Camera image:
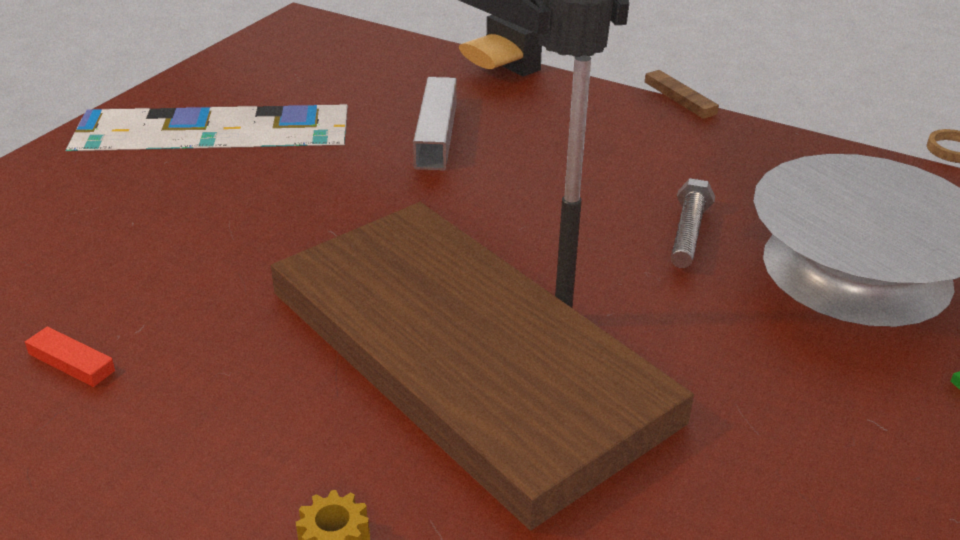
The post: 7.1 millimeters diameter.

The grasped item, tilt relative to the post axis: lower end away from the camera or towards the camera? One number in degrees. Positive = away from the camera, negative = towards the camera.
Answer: -1
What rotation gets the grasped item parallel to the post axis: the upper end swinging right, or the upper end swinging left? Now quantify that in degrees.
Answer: 2° left
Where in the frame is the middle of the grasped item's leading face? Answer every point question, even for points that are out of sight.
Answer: x=572, y=42
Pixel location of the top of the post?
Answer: x=582, y=57
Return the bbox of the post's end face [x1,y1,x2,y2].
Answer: [574, 54, 591, 61]
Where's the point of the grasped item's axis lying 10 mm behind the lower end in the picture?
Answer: x=574, y=19
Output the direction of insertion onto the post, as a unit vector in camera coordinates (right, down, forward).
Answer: [-0.01, 0.80, 0.59]
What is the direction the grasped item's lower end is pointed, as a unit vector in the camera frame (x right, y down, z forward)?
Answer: [-0.06, 0.81, 0.58]
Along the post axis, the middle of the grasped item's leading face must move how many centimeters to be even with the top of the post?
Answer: 0.70 cm
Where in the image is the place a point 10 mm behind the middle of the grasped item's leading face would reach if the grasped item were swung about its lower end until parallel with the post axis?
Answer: x=573, y=19
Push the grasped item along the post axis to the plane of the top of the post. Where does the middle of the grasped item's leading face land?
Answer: x=571, y=57
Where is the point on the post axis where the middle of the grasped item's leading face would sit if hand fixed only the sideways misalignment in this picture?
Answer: x=584, y=42
